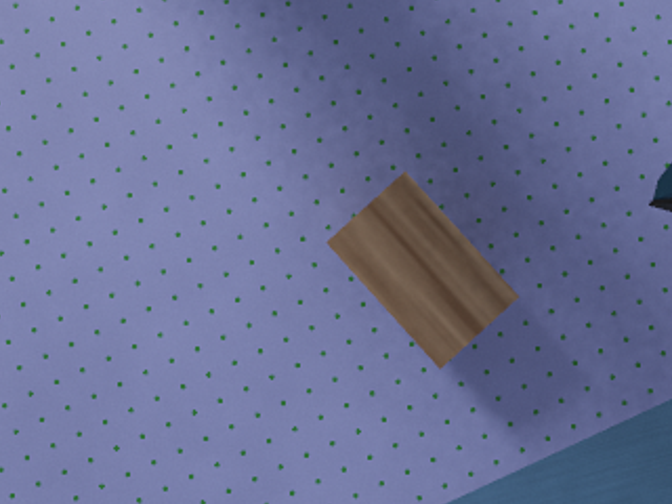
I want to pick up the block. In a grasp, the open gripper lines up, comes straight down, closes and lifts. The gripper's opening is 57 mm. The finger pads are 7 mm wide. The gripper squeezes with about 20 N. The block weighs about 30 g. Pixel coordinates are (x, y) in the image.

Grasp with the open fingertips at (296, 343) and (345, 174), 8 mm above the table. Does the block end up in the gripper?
No.
